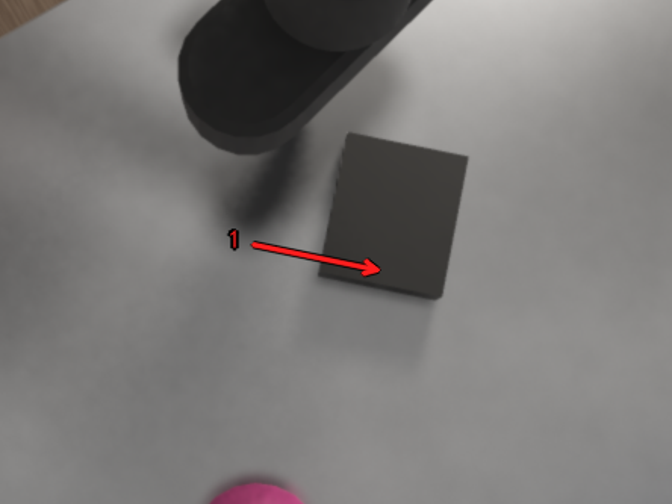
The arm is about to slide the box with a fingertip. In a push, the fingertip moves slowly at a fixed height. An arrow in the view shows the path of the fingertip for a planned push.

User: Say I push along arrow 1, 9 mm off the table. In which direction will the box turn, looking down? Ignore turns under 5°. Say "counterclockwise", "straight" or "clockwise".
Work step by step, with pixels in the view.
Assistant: The push goes from (254, 244) to (377, 269).
In the view, it goes mostly right.
The center of mass is at (392, 217).
The push's line passes below the center of mass.
Pushing right, below the center of mass, turns it counterclockwise.
Answer: counterclockwise
